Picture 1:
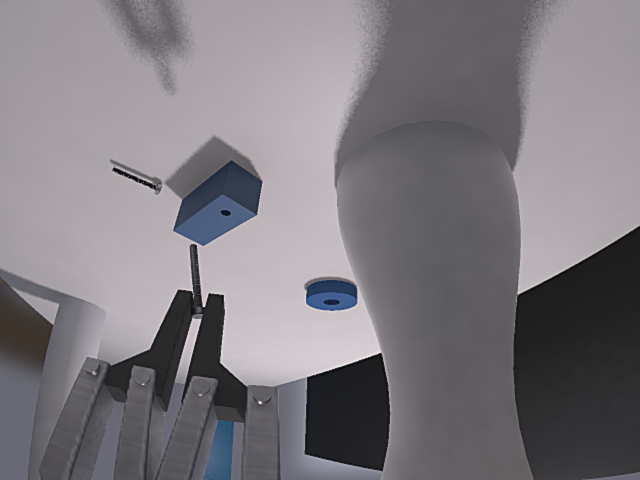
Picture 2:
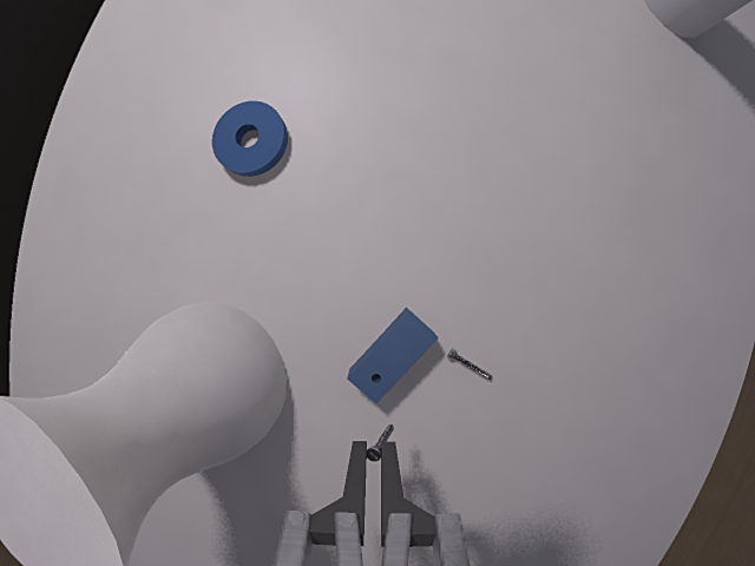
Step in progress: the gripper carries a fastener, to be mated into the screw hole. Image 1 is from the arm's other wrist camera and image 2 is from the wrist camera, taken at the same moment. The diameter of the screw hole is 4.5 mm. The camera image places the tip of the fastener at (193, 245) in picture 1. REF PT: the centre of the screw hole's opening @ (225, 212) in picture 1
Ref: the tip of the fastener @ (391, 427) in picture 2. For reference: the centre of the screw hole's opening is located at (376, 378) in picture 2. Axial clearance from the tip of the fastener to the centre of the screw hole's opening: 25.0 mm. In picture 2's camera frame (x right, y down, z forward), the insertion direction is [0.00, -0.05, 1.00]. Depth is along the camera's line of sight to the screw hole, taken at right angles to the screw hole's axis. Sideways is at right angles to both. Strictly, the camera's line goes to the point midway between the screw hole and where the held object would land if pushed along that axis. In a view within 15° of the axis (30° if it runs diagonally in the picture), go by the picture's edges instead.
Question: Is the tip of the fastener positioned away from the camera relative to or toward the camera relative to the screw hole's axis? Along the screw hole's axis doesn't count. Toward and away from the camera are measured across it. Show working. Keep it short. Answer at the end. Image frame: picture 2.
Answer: Picture 2: leading end at (391, 427), screw hole at (376, 378)
Picture 1: leading end at (193, 245), screw hole at (225, 212)
Let g be the gap along the axis, d the offset away from picture 2's camera, and s the offset to the right in picture 2
s ≈ 5.5 mm
In picture 2 it looks 20.6 mm out along the axis: 0.28 g + 0.96 d - 0.05 s = 20.6
In picture 1 it looks 13.8 mm out along the axis: 0.83 g - 0.54 d + 0.15 s = 13.8
Solving: g = 25.0 mm, d = 14.4 mm
So: Away

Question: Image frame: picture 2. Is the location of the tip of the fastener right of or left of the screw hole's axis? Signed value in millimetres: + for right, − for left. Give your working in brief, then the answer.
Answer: Leading end at (391, 427), screw hole at (376, 378)
Gap along the axis ≈ 25.0 mm
Pushed straight in, it lands at (389, 406)
Its miss has a component of 11.7 px right
Scale that way ≈ 2.13 px/mm
Offset = 11.7 / 2.13 = 5.5 mm
So: 5.5

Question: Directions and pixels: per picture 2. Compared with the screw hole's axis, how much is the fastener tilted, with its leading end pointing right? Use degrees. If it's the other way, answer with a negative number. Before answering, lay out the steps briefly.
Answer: Leading end at (391, 427)
20 mm back along its center line: (378, 447)
If it were straight, that would be at (392, 448)
The difference has a component of 14.7 px left
At about 2.72 px/mm, that's 14.7 / 2.72 = 5.4 mm
Its tail end leans asin(5.4 / 20) = 16° that way, so its leading end points right
So: 16
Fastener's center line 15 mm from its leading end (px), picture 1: (196, 283)
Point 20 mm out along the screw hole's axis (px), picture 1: (217, 253)
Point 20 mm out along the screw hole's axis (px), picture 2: (376, 391)
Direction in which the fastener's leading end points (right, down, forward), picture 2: [0.27, -0.05, 0.96]
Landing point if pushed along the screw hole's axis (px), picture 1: (207, 190)

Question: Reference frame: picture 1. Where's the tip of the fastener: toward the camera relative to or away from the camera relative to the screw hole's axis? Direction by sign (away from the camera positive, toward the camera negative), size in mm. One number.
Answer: -12.1

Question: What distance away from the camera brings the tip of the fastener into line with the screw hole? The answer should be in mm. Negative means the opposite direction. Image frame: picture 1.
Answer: 12.1

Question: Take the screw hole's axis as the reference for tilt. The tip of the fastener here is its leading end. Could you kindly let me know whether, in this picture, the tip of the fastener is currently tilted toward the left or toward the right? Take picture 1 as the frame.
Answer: The tip is tilted toward the left.

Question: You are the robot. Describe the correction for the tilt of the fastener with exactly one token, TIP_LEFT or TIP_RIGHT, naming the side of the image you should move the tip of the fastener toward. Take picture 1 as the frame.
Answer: TIP_RIGHT
